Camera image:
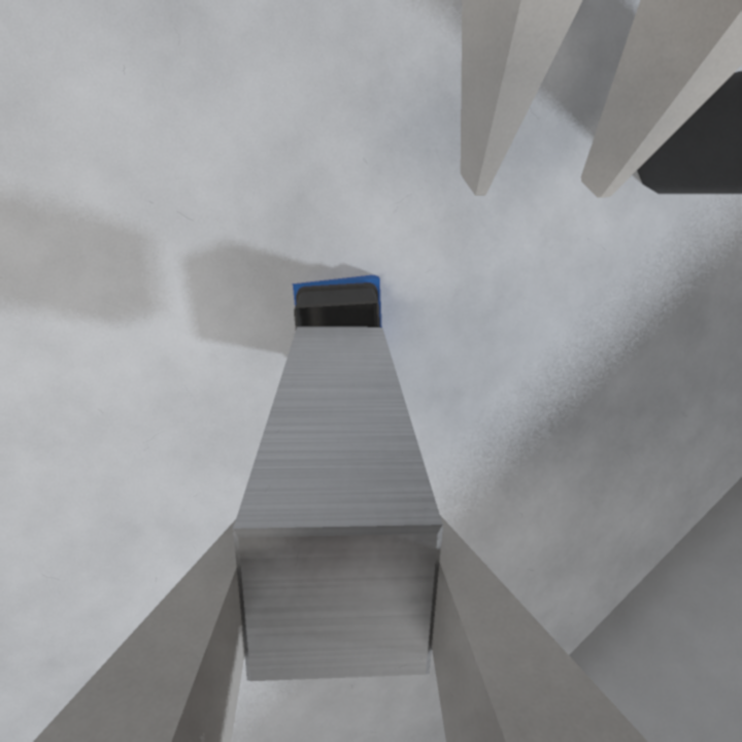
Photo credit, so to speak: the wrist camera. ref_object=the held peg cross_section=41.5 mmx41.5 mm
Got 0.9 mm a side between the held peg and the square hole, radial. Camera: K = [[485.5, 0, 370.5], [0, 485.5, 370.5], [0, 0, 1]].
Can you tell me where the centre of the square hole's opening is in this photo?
[339, 344]

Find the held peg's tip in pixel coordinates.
[339, 366]

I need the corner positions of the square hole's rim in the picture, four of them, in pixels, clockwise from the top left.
[295, 307], [376, 303], [380, 378], [303, 383]

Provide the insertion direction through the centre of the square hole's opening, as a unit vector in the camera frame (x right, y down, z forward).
[-0.06, -0.35, 0.94]

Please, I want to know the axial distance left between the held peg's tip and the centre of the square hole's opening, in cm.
2.6

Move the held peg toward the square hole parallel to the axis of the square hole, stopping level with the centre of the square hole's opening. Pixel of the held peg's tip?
[340, 350]

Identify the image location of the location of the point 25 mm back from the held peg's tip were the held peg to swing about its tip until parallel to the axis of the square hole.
[339, 385]

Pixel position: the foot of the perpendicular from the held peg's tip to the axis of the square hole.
[339, 359]

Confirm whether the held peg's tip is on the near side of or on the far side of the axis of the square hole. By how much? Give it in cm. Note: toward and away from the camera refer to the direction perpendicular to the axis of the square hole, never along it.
0.4 cm to the far side

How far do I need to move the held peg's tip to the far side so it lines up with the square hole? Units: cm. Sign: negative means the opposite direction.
-0.4

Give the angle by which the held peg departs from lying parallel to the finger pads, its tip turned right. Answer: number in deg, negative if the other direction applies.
0

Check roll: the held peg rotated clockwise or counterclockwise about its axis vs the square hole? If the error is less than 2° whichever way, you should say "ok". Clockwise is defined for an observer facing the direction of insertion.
clockwise

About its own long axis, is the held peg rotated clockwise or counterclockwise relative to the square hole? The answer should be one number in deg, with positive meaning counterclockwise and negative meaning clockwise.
-4
